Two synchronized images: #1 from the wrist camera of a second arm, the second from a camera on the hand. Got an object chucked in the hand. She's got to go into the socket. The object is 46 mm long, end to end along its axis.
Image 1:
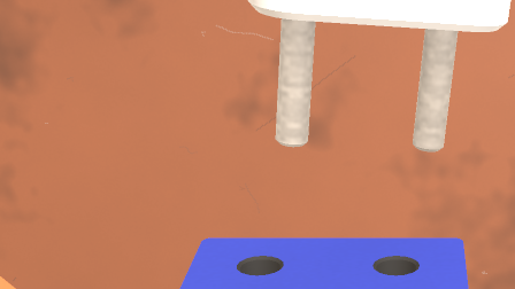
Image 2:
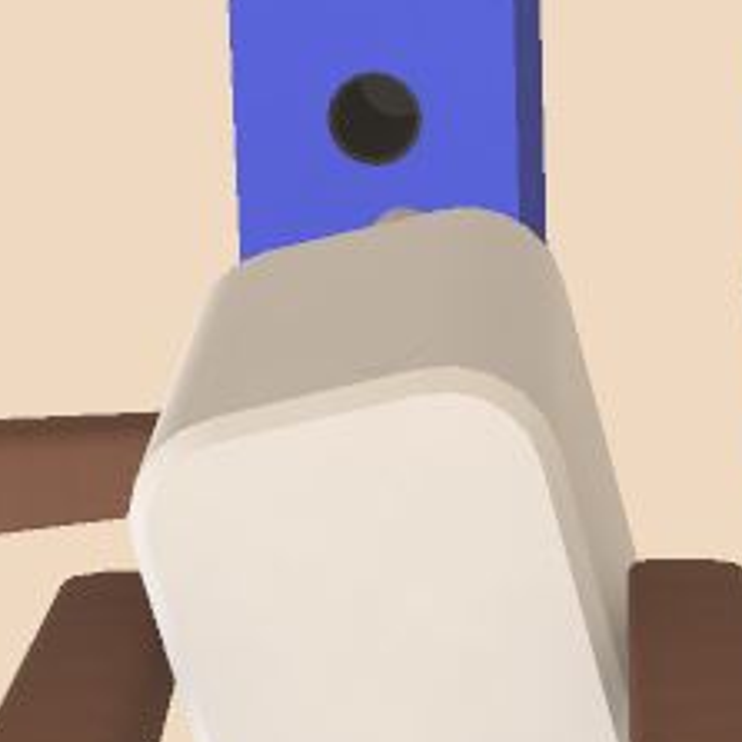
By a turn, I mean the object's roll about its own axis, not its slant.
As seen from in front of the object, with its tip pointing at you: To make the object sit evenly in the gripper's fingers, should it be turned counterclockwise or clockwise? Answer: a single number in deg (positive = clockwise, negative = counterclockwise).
-13
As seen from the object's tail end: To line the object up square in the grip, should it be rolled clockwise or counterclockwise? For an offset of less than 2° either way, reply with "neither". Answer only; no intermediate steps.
clockwise
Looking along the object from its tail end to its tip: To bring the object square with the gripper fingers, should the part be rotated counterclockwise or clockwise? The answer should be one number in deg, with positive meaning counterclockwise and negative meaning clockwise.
-13
